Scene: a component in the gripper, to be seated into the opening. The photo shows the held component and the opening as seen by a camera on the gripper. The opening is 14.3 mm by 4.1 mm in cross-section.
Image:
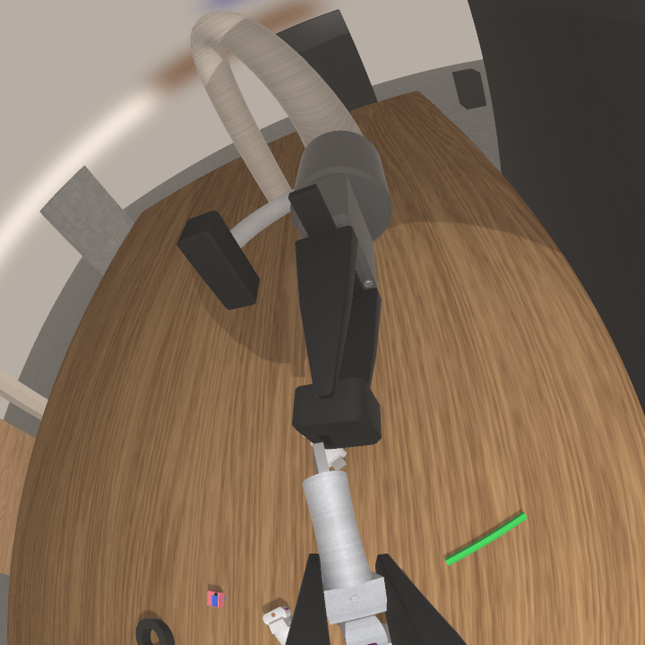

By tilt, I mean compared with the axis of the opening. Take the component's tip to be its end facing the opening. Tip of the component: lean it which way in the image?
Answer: Right
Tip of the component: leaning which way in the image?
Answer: Left
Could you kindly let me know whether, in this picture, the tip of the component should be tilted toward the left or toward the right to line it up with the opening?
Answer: The tip should be tilted toward the right.
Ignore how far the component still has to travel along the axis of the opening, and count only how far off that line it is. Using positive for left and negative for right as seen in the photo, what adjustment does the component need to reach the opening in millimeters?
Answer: -3.8 mm
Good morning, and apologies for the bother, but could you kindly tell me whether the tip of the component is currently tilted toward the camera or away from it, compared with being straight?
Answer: Toward
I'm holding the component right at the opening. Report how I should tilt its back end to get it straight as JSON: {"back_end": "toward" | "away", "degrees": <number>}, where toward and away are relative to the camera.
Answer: {"back_end": "toward", "degrees": 2}
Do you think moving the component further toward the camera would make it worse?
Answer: Yes
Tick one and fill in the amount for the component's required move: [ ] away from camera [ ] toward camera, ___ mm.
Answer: Away from camera, 24.1 mm
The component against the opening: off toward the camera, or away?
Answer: toward the camera
